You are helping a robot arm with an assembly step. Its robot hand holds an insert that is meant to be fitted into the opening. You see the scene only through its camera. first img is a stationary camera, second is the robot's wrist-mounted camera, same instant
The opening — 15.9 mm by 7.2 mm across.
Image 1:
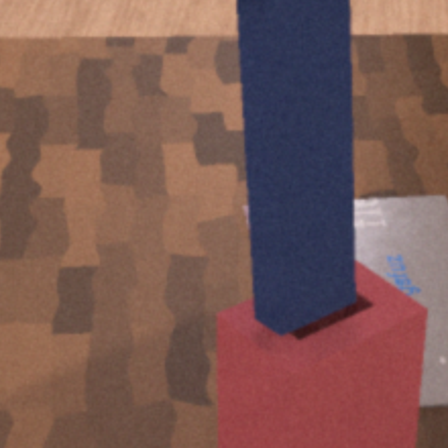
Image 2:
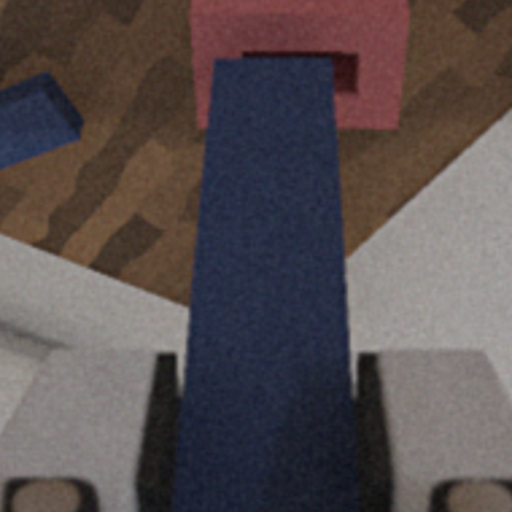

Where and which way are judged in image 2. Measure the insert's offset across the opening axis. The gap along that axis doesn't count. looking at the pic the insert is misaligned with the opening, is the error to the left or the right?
to the left
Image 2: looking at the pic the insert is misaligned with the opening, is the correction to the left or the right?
to the right
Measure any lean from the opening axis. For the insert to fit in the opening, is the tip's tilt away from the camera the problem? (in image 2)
Yes
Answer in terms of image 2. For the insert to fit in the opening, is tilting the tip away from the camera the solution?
No
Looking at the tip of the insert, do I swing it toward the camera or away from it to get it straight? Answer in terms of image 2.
Toward
